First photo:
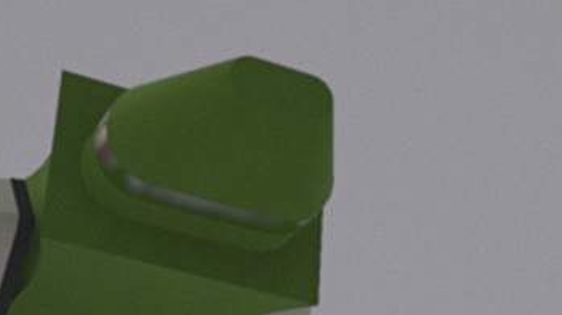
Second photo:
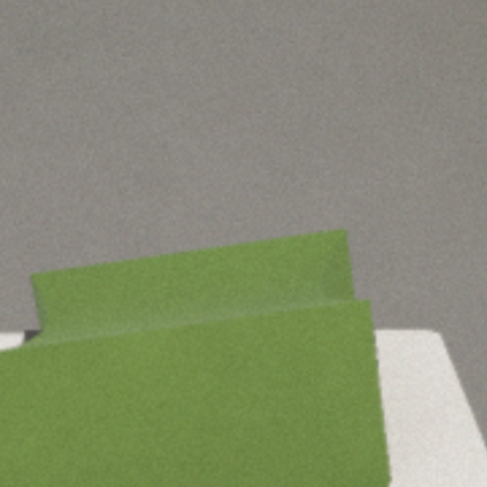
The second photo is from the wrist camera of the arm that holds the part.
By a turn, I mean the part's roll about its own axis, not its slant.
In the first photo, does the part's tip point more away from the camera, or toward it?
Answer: toward
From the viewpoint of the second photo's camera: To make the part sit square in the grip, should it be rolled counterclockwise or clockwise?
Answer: clockwise
